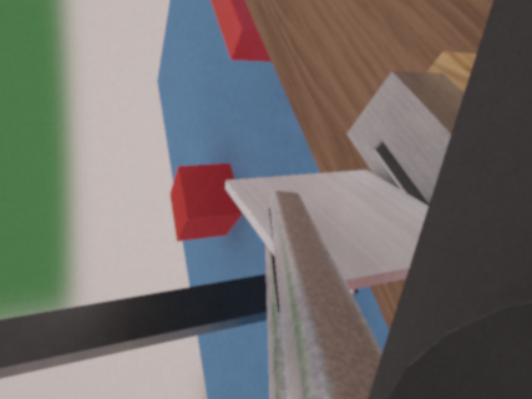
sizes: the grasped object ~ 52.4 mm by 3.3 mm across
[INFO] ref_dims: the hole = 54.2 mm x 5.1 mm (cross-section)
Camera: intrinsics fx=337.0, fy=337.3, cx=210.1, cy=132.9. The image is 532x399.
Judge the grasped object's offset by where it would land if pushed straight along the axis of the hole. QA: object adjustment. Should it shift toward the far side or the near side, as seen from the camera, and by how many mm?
Far side, 1.5 mm

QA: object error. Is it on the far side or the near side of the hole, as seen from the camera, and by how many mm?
Near side, 1.5 mm

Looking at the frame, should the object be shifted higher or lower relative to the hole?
Higher

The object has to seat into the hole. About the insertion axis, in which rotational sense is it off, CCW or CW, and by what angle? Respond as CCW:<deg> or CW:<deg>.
CCW:28
